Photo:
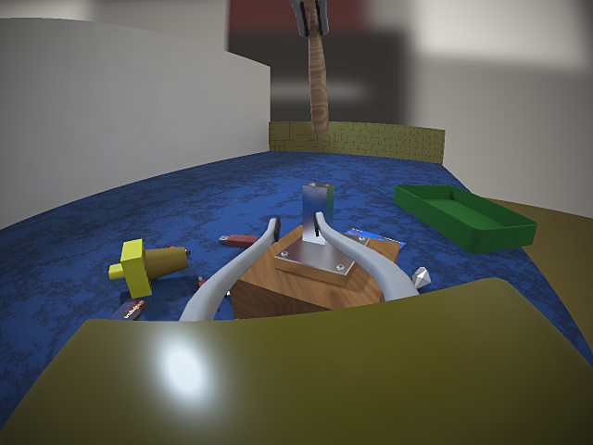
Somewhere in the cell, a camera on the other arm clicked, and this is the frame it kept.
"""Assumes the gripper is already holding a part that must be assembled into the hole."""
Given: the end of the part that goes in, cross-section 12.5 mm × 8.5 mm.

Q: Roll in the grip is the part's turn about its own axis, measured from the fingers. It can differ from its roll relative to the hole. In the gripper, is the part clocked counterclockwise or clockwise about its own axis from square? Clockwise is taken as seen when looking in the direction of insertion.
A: clockwise
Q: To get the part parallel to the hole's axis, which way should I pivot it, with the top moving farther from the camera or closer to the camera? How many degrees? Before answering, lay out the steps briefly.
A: If it were straight, the part would be seen about 89° from end-on
It's seen about 92° from end-on
Its top leans 92 - 89 = 3° farther from the camera, so its lower end points closer to the camera
=> 3° closer
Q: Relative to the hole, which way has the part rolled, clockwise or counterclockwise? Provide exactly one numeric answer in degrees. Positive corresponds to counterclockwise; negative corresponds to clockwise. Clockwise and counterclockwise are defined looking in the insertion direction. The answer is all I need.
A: 4
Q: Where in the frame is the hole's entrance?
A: (318, 184)
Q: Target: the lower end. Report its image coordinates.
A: (320, 134)
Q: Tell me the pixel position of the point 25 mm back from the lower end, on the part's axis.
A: (318, 100)
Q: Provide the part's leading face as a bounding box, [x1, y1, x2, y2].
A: [315, 133, 325, 134]
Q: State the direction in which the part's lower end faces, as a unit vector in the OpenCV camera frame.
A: [0.05, 0.96, 0.29]
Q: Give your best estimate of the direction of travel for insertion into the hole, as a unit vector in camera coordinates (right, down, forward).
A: [0.00, 0.94, 0.35]
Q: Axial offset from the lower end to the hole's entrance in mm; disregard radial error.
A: 36.9 mm
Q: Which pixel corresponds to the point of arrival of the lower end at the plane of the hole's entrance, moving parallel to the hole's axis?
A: (320, 183)
